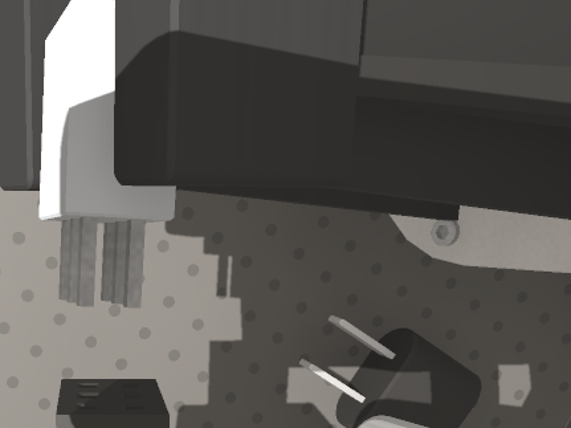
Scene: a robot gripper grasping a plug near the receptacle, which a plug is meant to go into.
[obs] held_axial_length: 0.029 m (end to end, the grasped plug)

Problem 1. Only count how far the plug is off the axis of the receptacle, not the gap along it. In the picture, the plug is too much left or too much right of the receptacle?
Too much left
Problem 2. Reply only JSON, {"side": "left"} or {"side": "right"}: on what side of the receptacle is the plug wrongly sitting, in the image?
{"side": "left"}
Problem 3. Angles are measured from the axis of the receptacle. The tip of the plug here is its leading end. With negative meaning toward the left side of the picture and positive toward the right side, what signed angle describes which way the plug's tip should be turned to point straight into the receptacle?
+2°
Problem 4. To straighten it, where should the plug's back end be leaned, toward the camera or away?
It should be leaned toward the camera.
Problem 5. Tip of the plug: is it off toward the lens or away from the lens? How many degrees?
Toward the lens, 3°
